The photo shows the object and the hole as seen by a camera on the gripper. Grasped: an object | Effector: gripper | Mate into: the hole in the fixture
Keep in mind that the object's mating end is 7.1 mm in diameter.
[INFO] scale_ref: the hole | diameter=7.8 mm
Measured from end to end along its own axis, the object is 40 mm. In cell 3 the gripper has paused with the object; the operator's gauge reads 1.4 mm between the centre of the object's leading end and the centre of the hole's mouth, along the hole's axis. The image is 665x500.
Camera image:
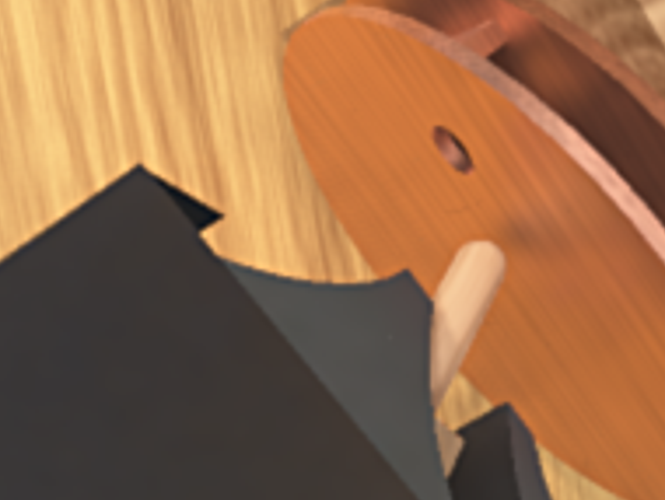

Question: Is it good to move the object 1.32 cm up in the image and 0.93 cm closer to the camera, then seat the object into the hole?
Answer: Not yet. Tilt the object's rear end 15° up in the image and 22° farther from the camera, pivoting on its tip. Then make that move, and guide it straight in.
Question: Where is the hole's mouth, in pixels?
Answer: [452, 150]
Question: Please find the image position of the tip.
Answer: [489, 248]
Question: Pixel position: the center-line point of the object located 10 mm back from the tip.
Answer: [462, 300]
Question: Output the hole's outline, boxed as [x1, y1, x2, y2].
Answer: [431, 125, 473, 174]
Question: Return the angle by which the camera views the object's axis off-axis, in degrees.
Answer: 50
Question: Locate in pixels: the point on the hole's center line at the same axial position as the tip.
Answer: [444, 157]
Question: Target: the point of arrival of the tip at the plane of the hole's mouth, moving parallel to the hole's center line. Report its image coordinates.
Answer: [496, 242]
